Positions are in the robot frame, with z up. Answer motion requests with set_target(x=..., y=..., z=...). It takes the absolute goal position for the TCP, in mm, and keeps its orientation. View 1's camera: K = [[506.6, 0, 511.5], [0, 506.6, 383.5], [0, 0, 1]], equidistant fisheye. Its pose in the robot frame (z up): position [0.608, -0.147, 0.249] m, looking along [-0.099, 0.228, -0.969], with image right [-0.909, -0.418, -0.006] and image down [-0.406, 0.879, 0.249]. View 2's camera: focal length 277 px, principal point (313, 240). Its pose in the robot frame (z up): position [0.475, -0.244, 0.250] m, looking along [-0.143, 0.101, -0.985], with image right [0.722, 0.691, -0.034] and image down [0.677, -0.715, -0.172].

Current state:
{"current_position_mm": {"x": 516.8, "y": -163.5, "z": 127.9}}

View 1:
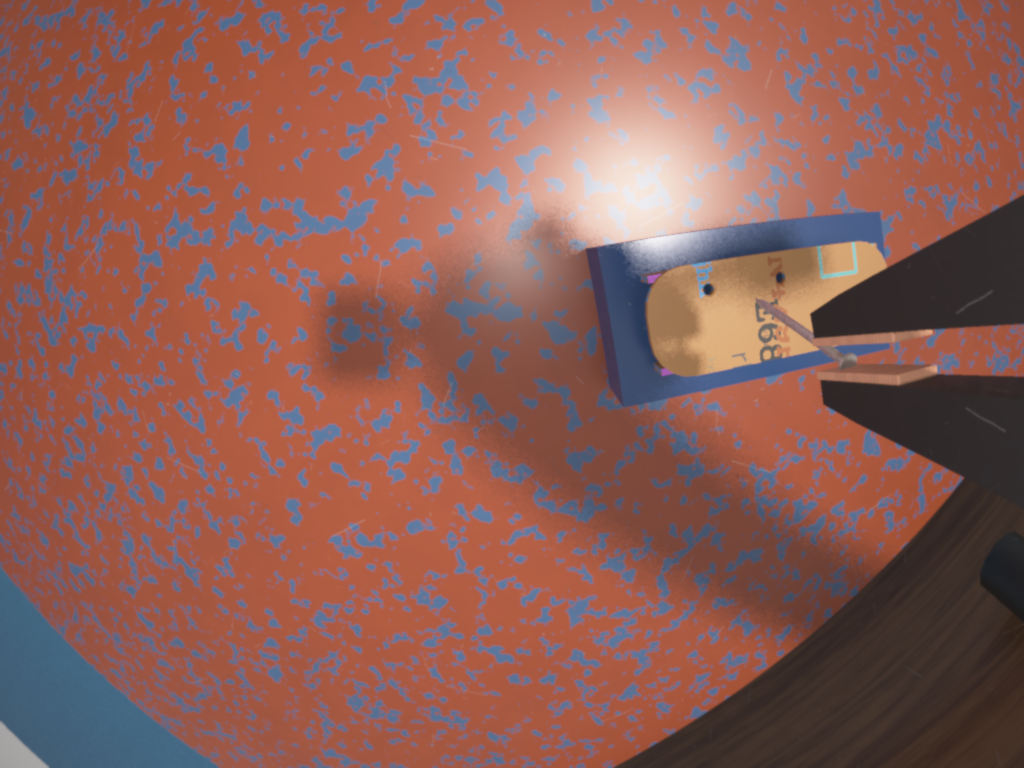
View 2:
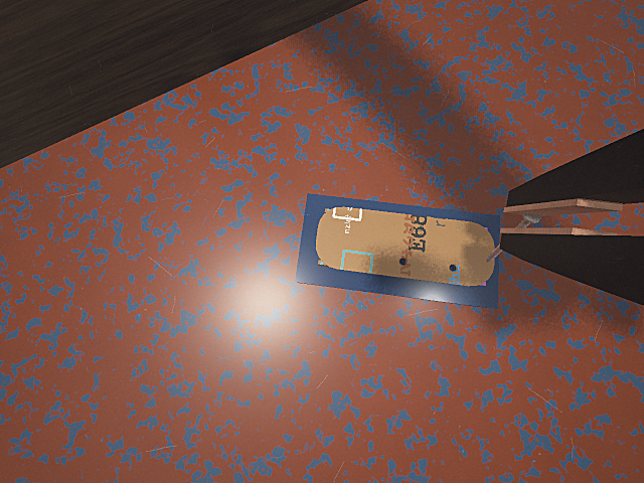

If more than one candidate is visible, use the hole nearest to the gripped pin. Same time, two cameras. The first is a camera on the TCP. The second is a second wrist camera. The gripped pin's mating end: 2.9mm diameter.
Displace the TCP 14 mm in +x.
set_target(x=530.8, y=-163.5, z=127.9)
